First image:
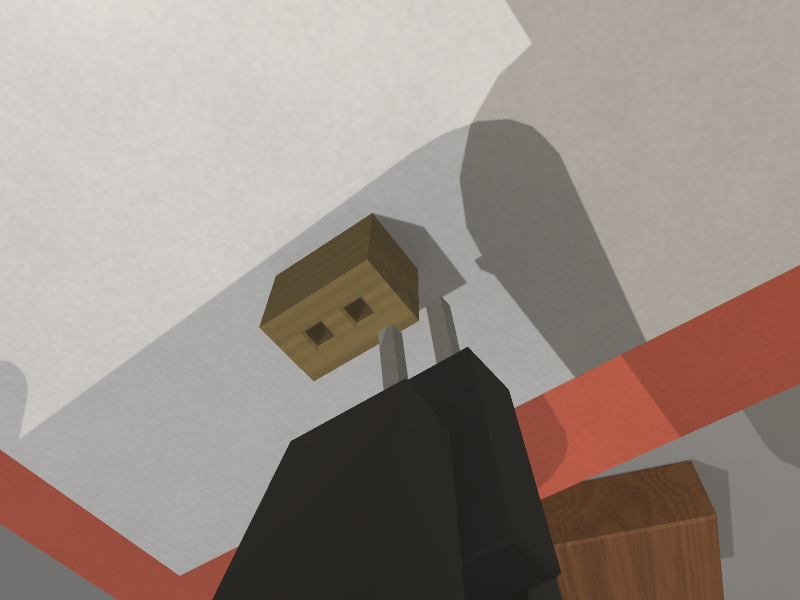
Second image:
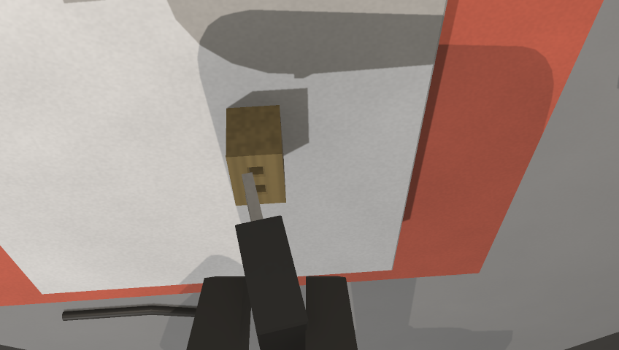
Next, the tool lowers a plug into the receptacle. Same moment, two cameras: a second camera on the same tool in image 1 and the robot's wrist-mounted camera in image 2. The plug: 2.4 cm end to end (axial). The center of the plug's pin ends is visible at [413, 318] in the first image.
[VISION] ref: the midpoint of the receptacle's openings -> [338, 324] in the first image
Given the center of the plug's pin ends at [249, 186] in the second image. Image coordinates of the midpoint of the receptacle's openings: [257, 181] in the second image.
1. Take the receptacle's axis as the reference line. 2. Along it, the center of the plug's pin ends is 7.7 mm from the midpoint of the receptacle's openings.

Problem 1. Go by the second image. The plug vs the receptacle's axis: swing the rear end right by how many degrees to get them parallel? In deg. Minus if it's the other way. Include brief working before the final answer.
Tip at [249, 186]
20 mm back along its center line: [277, 313]
If it were straight, that would be at [250, 318]
The difference has a component of 27.0 px right
At about 8.03 px/mm, that's 27.0 / 8.03 = 3.4 mm
Its rear end leans asin(3.4 / 20) = 10° that way, so its tip points left
So: -10

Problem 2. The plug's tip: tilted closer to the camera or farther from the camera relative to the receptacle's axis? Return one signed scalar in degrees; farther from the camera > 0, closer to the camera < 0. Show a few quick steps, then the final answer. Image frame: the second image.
If it were straight, the plug would be seen about 55° from end-on
It's seen about 55° from end-on
Its rear end leans 55 - 55 = 0°
So: 0

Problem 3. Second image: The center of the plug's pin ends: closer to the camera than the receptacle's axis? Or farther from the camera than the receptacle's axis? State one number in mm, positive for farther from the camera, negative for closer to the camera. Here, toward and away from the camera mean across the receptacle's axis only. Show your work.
The second image: tip at [249, 186], receptacle at [257, 181]
The first image: tip at [413, 318], receptacle at [338, 324]
Let g be the gap along the axis, d the offset away from the second image's camera, and s the offset to the right in the second image
s ≈ -1.3 mm
In the second image it looks 0.8 mm out along the axis: 0.82 g + 0.58 d = 0.8
In the first image it looks 6.3 mm across the axis (right is positive): -0.75 d + 0.66 s = 6.3
Solving: g = 7.7 mm, d = -9.5 mm
So: -9.5

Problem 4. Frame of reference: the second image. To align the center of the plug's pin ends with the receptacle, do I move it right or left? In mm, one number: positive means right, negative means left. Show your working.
Tip at [249, 186], receptacle at [257, 181]
Gap along the axis ≈ 7.7 mm
Pushed straight in, it lands at [248, 144]
Its miss has a component of 8.4 px left
Scale that way ≈ 6.38 px/mm
Offset = 8.4 / 6.38 = 1.3 mm
So: +1.3

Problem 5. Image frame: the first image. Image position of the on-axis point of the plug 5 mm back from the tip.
[420, 360]

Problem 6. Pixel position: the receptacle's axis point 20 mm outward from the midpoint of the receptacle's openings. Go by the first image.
[315, 475]

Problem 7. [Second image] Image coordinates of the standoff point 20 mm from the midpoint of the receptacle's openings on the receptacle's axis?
[260, 293]

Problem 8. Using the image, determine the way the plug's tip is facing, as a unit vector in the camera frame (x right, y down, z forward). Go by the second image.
[-0.24, -0.78, 0.58]

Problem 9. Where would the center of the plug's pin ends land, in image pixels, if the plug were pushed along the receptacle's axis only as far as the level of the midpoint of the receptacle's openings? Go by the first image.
[413, 273]
